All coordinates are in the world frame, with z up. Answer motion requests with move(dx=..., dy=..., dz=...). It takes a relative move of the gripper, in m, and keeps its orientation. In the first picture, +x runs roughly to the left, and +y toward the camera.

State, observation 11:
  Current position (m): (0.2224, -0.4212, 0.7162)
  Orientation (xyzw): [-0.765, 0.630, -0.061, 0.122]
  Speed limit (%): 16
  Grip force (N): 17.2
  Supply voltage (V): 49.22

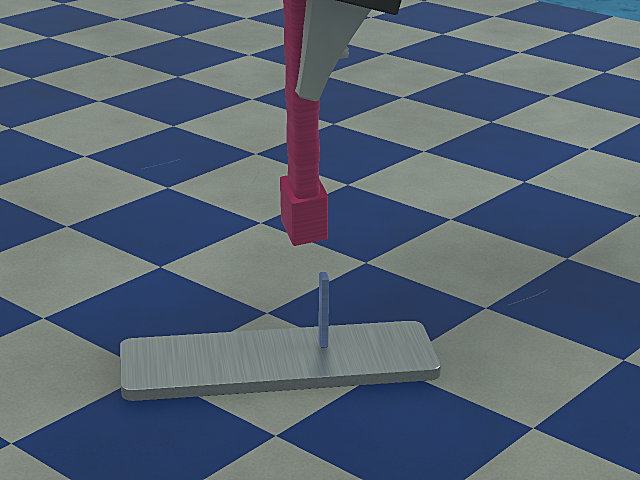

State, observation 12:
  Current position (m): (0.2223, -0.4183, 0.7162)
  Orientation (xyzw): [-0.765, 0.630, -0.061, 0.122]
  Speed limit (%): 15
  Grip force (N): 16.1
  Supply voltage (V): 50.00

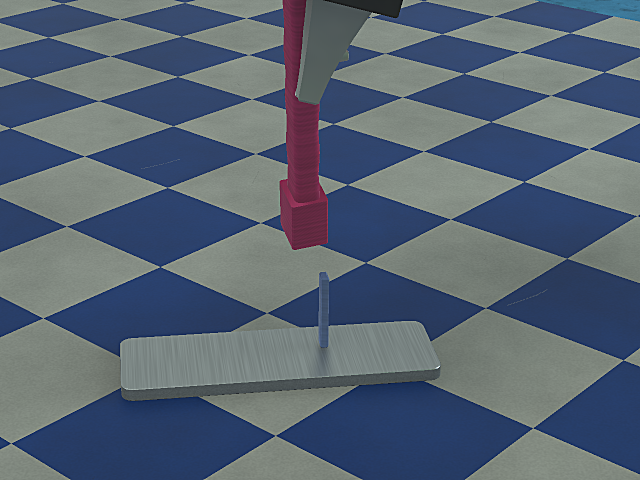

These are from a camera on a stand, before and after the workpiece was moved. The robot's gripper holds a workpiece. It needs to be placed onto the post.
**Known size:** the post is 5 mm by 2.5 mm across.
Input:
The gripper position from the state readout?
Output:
(0.2223, -0.4183, 0.7162)

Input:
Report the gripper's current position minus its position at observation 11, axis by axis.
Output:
(-0.0001, 0.0029, 0.0000)

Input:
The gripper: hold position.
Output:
move(dx=0.0000, dy=0.0000, dz=0.0000)

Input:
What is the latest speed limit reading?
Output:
15%
